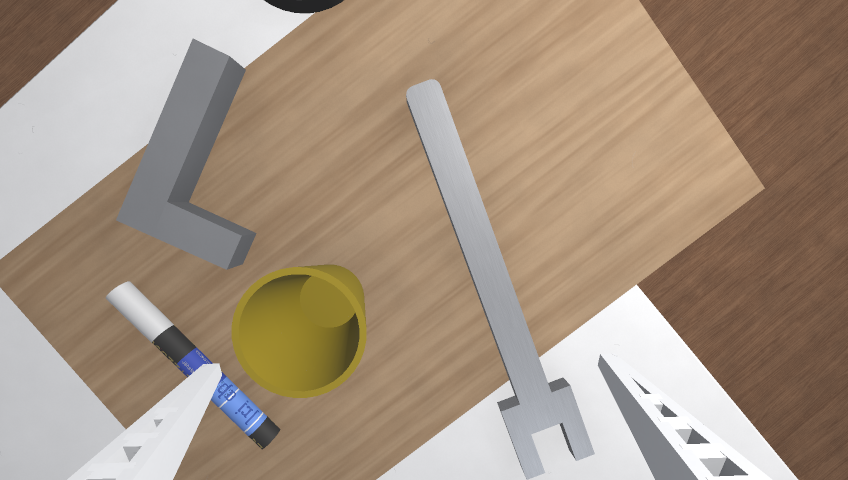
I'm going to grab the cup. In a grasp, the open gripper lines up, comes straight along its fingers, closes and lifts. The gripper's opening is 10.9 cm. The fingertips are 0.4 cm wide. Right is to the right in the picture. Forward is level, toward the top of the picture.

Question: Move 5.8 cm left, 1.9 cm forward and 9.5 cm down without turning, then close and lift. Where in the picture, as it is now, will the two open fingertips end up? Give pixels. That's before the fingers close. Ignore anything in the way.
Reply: (188, 260) and (405, 256)

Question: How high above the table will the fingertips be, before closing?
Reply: 6.9 cm

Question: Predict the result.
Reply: A finger catches its edge, and pushes it aside.
